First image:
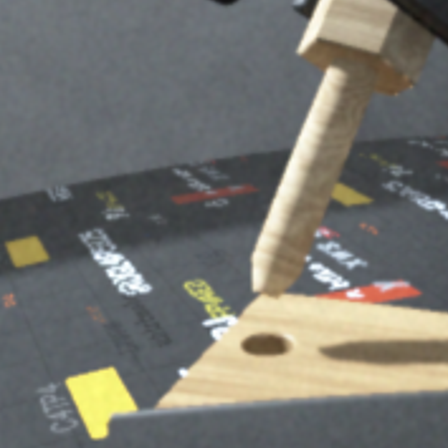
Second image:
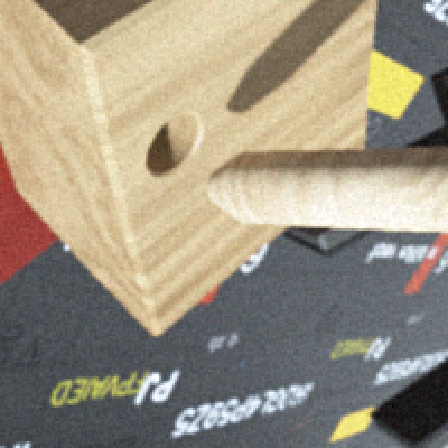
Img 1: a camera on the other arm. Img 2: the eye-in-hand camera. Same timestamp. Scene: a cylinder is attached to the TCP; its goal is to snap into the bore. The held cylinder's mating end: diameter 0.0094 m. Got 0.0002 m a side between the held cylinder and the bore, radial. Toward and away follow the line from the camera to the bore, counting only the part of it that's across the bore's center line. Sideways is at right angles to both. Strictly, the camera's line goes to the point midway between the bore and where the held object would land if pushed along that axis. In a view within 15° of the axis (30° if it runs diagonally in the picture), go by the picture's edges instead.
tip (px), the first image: [265, 294]
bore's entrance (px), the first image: [268, 343]
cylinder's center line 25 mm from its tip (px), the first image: [313, 172]
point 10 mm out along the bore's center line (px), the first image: [266, 296]
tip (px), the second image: [220, 186]
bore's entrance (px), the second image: [175, 145]
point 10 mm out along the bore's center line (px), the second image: [219, 184]
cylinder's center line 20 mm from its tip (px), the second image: [326, 187]
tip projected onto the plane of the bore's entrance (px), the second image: [174, 146]
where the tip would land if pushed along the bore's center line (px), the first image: [267, 343]
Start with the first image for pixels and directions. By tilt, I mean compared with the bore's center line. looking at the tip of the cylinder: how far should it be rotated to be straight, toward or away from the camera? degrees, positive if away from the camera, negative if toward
+26°
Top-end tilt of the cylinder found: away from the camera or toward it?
The top end is tilted 26° away from the camera.
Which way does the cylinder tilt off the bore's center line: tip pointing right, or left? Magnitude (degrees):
23 deg left
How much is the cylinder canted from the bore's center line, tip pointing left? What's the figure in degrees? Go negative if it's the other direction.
+23
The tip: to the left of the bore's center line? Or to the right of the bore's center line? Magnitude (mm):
0 mm
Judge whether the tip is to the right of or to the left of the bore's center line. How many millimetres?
0 mm
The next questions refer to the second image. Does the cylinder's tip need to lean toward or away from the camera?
It needs to lean toward the camera.
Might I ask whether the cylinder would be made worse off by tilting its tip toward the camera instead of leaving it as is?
No
